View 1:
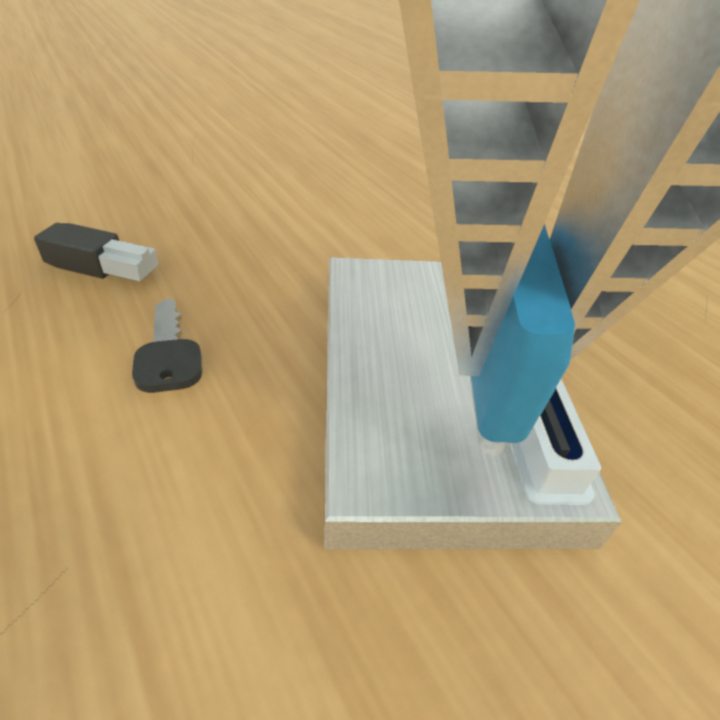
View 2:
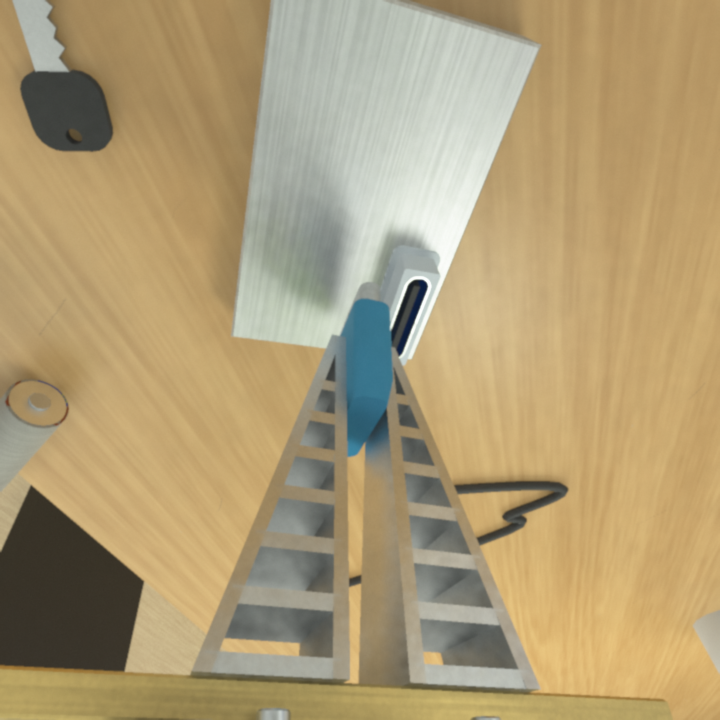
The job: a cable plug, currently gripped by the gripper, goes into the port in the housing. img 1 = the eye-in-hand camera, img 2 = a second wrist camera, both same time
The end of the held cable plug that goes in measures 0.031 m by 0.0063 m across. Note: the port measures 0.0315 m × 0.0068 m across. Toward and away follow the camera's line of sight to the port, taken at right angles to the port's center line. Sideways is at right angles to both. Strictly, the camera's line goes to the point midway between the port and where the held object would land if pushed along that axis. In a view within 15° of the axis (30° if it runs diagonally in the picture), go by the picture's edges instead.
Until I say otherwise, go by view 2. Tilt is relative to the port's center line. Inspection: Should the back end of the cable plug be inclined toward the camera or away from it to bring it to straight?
The back end should be inclined 8° toward the camera.

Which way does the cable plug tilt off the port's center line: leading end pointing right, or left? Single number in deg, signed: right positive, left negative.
8

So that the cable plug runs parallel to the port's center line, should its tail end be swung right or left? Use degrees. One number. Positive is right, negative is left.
8

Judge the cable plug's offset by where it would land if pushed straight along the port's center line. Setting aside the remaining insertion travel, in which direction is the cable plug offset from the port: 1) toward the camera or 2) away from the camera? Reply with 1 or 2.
1

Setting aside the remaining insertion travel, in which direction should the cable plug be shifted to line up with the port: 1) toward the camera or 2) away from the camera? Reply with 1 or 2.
2

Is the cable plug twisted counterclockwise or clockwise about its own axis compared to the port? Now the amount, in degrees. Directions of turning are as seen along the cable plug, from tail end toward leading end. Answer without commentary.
clockwise, 3°

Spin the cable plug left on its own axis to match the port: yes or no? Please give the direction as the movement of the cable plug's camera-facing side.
yes

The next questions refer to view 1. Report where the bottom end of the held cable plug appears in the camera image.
(485, 394)

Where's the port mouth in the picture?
(549, 404)

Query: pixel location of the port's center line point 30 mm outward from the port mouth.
(598, 301)

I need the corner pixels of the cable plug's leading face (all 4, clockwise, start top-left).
(464, 341), (490, 342), (509, 455), (479, 454)

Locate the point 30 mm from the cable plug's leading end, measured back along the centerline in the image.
(519, 304)

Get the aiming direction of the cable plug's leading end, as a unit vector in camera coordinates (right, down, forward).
[-0.01, 0.60, 0.80]

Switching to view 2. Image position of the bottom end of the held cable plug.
(356, 318)

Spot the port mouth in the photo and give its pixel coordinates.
(405, 320)

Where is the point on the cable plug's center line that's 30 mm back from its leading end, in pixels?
(355, 400)

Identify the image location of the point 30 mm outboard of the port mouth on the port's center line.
(423, 387)

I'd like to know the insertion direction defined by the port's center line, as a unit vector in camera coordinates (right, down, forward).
[-0.11, -0.65, 0.75]

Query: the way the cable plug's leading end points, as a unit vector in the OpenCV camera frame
[0.00, -0.77, 0.64]

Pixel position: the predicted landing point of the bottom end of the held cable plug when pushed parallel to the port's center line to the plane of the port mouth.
(355, 313)

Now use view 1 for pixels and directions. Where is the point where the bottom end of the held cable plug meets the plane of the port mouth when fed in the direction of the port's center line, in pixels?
(482, 403)
